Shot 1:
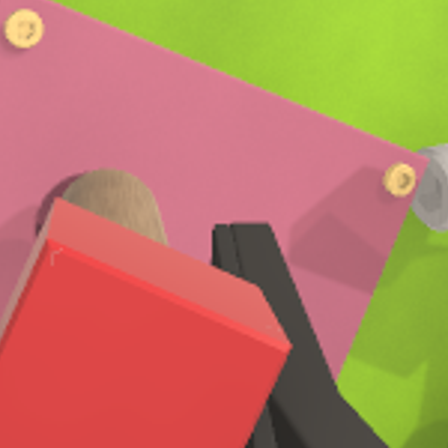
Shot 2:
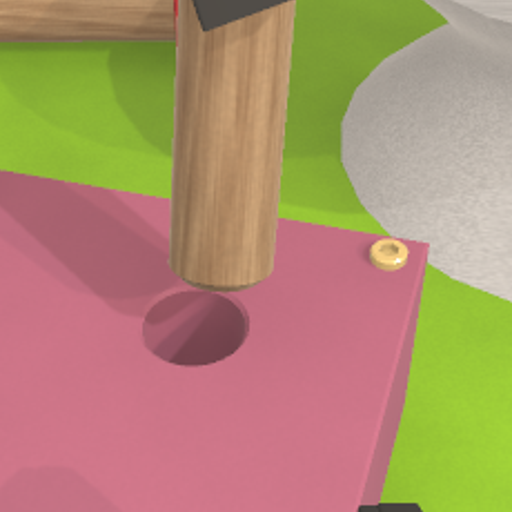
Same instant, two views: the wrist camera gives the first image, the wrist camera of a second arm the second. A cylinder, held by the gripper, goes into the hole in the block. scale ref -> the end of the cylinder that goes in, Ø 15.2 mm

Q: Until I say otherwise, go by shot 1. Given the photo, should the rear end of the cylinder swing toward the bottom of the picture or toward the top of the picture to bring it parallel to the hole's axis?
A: down

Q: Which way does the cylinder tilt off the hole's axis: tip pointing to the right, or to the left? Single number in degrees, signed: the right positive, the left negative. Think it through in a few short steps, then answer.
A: Tip at (107, 217)
50 mm back along its center line: (111, 320)
If it were straight, that would be at (276, 363)
The difference has a component of 153.9 px to the left
At about 9.02 px/mm, that's 153.9 / 9.02 = 17.1 mm
Its rear end leans asin(17.1 / 50) = 20° that way, so its tip points to the right
=> +20

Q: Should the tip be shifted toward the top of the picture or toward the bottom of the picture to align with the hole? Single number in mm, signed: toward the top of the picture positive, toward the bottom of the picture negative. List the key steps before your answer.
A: Tip at (107, 217), hole at (84, 224)
Gap along the axis ≈ 9.9 mm
Pushed straight in, it lands at (85, 198)
Its miss has a component of 26.0 px toward the top of the picture
Scale that way ≈ 6.05 px/mm
Offset = 26.0 / 6.05 = 4.3 mm
=> -4.3
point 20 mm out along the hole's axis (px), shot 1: (131, 268)
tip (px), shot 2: (220, 275)
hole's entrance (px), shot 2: (193, 324)
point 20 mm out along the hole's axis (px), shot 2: (187, 225)
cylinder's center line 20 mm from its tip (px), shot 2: (228, 142)
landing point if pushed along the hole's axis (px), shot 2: (221, 322)

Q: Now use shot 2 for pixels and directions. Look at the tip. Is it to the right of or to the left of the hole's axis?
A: right

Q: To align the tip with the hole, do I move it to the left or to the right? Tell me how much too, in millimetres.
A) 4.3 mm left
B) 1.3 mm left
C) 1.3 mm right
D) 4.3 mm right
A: A
